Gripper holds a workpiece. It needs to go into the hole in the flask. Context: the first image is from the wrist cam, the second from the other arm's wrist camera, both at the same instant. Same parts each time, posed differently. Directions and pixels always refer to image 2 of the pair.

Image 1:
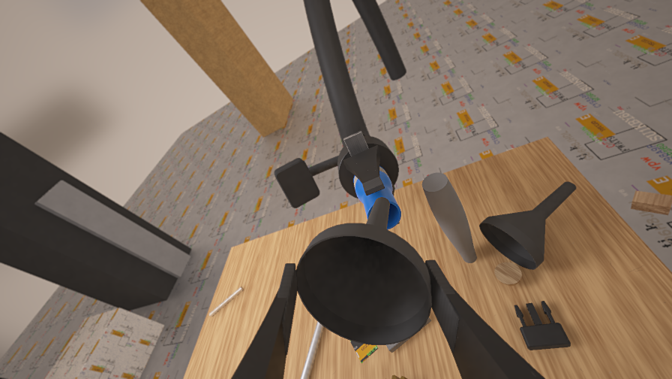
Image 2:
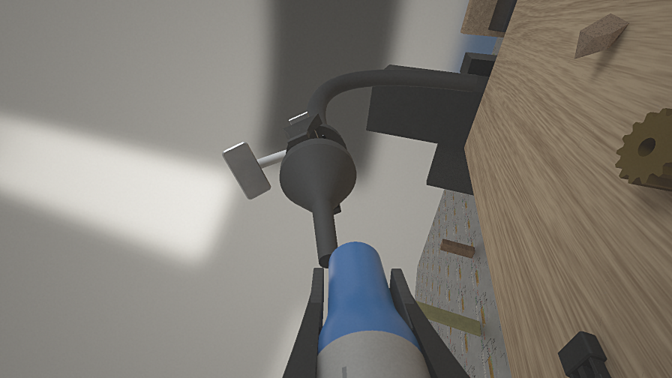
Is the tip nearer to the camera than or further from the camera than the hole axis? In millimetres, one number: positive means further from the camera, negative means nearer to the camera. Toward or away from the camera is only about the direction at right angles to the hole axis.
1

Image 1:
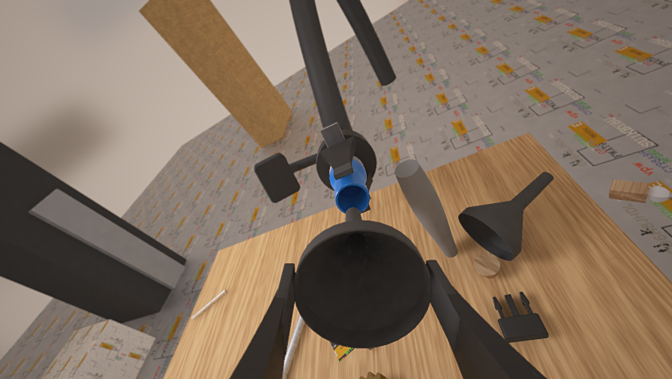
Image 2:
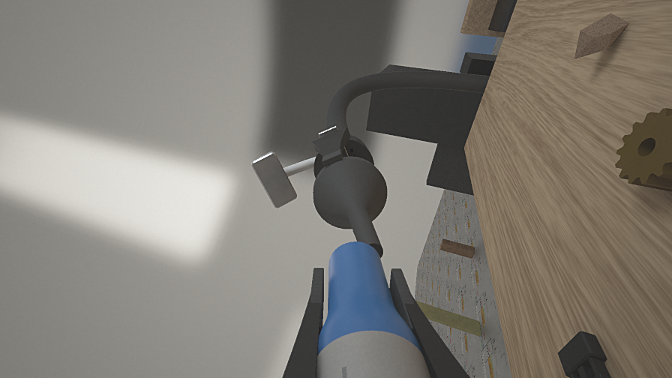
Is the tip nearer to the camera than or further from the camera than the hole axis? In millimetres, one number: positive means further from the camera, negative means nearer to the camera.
-2
